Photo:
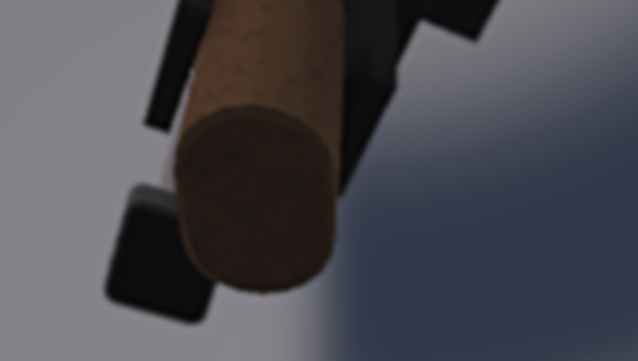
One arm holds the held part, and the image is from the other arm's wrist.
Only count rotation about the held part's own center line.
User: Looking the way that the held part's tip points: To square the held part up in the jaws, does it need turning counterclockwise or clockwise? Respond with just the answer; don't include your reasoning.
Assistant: Counterclockwise
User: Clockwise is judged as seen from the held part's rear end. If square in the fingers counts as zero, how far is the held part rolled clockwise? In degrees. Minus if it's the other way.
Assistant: +23
